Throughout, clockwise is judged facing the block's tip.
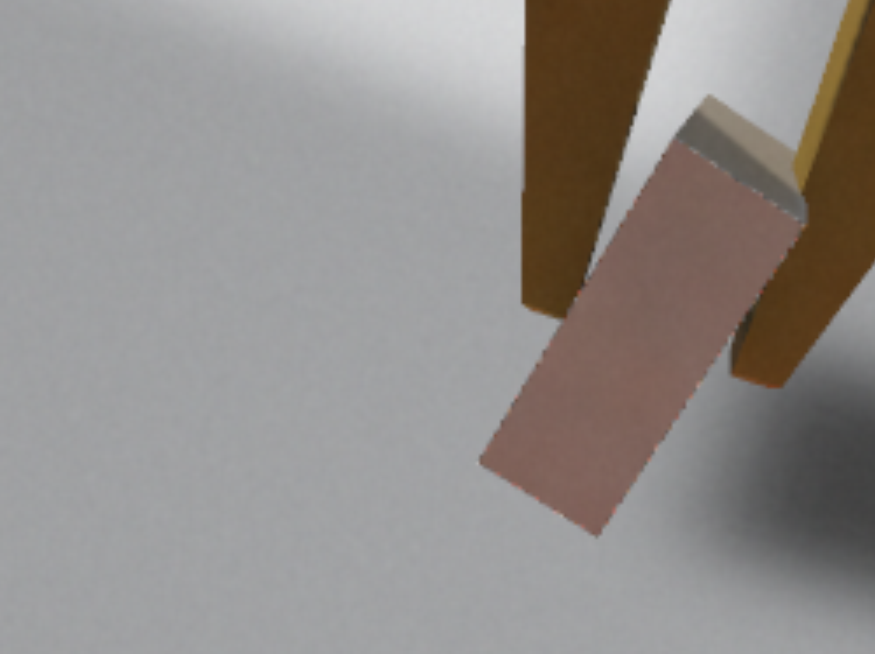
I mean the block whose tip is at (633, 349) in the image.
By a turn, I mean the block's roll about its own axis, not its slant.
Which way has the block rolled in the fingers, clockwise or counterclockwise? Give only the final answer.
clockwise

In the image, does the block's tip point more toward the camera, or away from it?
toward
